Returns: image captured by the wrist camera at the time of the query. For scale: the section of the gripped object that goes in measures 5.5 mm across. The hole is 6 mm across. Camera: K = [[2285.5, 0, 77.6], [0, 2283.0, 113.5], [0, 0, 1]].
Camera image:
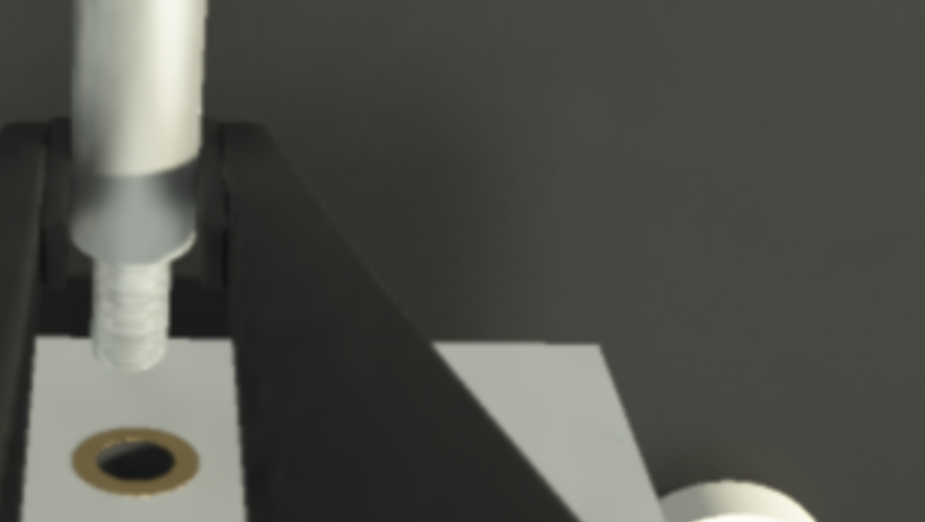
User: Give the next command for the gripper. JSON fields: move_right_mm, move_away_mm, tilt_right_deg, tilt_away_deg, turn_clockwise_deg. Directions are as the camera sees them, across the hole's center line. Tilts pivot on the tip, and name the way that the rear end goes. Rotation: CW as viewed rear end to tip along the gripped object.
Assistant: {"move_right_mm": 0.6, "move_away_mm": 0.0, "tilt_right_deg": -1, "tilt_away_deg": 6, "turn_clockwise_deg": 0}
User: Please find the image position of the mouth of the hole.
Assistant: [135, 461]
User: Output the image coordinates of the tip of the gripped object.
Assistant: [128, 357]
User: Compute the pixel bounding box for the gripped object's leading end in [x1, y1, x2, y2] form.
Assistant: [103, 342, 154, 372]
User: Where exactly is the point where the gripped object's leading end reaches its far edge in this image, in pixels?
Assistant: [129, 341]
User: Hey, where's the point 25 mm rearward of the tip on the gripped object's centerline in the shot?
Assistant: [137, 58]
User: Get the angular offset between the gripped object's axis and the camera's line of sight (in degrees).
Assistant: 54°
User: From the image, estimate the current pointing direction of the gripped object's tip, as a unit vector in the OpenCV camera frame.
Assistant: [-0.01, 0.87, 0.50]
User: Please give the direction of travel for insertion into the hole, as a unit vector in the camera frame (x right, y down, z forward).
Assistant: [0.00, 0.92, 0.39]
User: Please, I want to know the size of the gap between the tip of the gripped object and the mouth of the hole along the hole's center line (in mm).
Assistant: 8.9 mm
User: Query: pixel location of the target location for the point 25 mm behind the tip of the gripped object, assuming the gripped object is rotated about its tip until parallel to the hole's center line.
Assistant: [132, 41]
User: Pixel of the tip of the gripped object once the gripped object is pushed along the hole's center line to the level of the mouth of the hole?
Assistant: [127, 461]
